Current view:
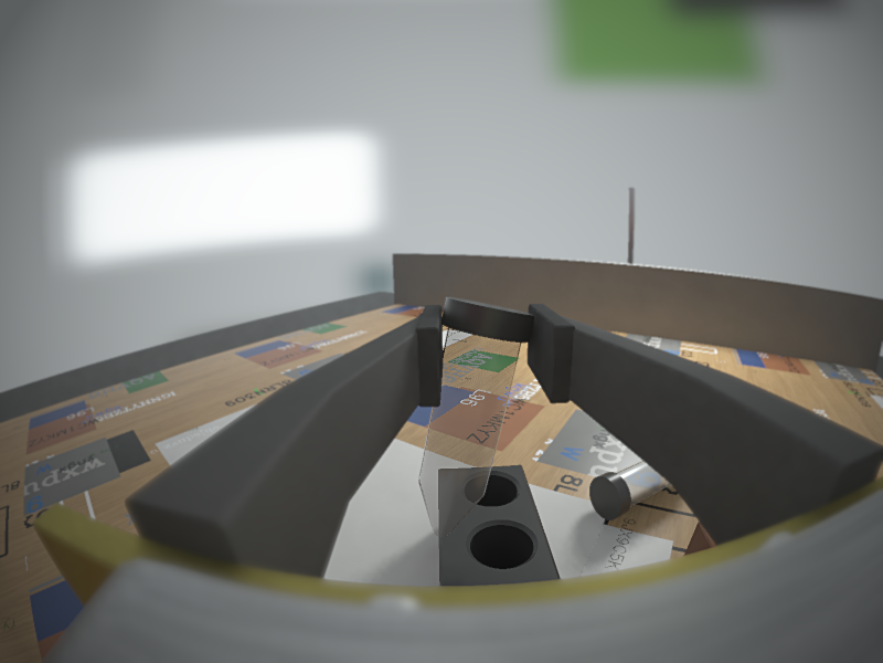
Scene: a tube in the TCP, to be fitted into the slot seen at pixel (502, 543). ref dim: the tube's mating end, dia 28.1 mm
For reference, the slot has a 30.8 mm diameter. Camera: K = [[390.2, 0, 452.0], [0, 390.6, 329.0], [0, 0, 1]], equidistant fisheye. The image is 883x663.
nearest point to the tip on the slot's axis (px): (504, 519)
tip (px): (440, 532)
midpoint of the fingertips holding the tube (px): (485, 335)
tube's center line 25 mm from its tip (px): (451, 485)
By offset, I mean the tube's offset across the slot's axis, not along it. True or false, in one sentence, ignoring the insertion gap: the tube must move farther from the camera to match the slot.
True, it must move farther from the camera.
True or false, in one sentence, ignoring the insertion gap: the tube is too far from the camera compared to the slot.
False, it is not too far from the camera.
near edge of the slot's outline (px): (503, 566)
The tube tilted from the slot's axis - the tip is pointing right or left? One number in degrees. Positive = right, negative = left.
-12
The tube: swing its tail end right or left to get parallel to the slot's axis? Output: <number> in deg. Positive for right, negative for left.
-12
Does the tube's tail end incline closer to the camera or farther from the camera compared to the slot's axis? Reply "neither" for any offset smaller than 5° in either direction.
farther
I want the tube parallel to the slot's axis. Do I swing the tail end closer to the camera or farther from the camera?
closer
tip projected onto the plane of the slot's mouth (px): (441, 555)
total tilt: 15°
